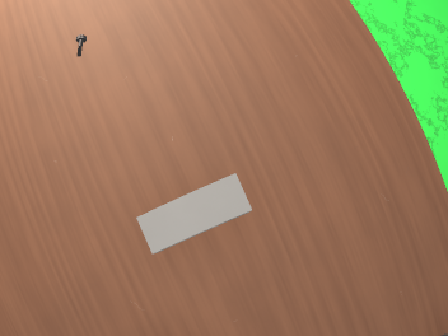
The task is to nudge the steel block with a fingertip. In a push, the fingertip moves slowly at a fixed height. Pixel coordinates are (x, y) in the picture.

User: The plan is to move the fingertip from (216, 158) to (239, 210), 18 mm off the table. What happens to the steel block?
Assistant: It slides, and turns clockwise by about 35° (seen from above).

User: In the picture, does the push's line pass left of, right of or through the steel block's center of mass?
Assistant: Right of it

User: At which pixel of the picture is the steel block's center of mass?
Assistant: (194, 214)

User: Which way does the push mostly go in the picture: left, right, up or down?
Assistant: down
